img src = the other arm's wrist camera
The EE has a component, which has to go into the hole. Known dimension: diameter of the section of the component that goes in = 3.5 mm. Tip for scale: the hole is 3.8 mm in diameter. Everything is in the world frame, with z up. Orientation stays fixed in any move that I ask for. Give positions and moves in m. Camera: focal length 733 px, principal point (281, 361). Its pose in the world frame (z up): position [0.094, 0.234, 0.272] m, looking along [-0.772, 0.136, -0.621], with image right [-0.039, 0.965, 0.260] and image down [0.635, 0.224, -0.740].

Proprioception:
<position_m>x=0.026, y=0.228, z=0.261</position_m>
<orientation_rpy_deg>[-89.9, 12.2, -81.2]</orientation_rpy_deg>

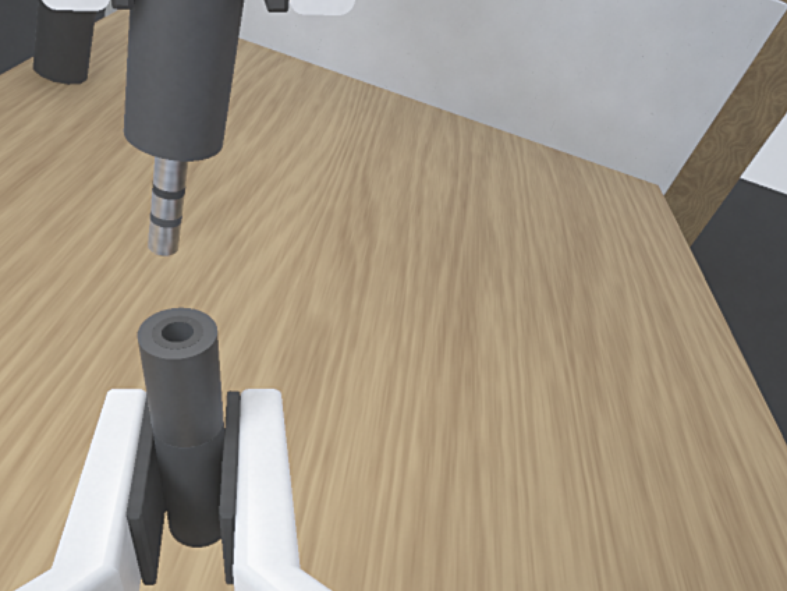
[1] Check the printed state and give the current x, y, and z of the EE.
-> x=0.026, y=0.228, z=0.261

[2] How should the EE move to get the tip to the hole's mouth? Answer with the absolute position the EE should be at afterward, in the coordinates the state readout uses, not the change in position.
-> x=0.031, y=0.232, z=0.253

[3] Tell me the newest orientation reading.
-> [-89.9, 12.2, -81.2]
